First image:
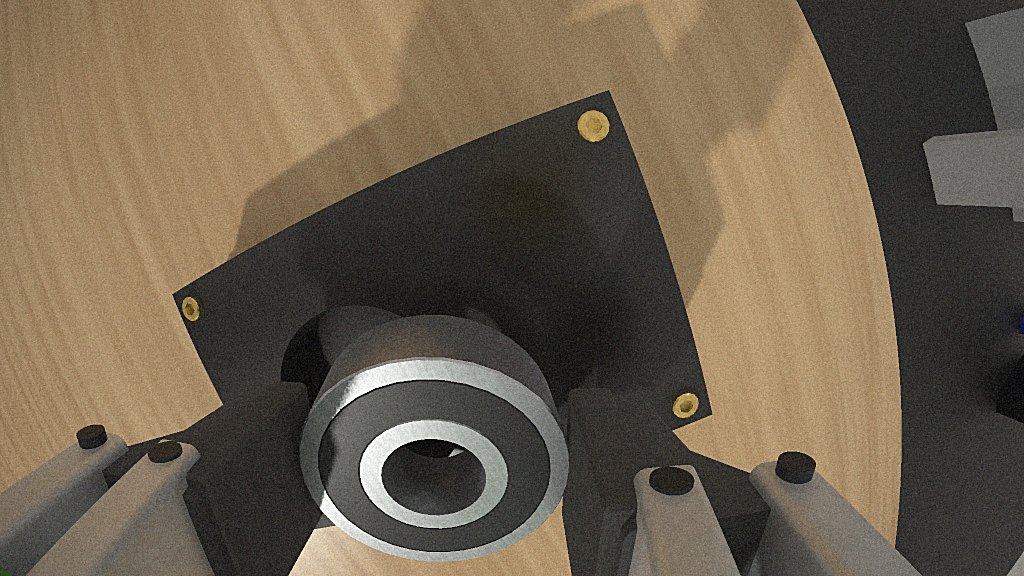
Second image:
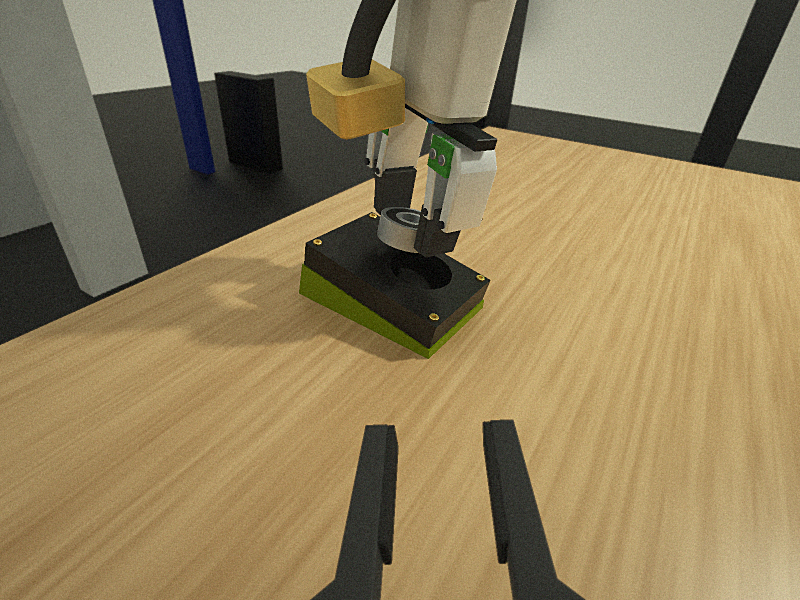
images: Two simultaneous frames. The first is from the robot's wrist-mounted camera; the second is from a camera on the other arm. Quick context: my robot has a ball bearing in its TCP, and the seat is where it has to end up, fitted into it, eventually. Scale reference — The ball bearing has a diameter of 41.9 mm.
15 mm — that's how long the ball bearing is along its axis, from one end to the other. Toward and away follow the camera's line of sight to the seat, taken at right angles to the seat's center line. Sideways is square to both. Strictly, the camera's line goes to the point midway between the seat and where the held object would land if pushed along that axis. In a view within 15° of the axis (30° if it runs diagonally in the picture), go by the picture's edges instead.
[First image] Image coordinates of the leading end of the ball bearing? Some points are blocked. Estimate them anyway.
(436, 423)

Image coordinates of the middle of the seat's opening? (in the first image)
(366, 402)

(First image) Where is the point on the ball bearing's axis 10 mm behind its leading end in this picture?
(434, 459)

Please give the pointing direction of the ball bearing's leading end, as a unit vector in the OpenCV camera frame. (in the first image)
[-0.11, -0.33, 0.94]

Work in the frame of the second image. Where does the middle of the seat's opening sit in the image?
(421, 269)

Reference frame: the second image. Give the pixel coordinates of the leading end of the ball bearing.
(407, 239)

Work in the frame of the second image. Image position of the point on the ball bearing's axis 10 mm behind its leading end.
(411, 225)

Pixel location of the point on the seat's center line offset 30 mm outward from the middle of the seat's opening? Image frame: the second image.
(431, 230)

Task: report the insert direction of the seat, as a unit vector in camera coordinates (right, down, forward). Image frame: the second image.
[-0.19, 0.75, 0.64]

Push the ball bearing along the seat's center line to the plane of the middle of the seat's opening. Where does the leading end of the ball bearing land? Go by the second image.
(404, 254)

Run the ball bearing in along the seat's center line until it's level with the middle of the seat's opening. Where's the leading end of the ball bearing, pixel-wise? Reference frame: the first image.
(447, 394)

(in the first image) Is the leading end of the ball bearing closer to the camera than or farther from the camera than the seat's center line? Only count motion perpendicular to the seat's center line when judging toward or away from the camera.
closer

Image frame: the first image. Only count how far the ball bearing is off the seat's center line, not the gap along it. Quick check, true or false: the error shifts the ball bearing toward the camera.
True

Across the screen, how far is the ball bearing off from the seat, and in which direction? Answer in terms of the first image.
13.7 mm to the right

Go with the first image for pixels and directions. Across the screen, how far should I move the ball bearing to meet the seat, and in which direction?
13.7 mm to the left

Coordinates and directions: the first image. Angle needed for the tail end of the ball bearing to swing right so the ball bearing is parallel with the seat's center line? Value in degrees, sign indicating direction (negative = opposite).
-11

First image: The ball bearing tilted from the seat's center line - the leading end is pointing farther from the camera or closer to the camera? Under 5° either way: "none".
none

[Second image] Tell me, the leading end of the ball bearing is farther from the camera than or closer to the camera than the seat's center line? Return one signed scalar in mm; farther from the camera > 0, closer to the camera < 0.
11.6

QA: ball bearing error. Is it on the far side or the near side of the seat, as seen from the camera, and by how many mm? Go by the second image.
Far side, 11.6 mm
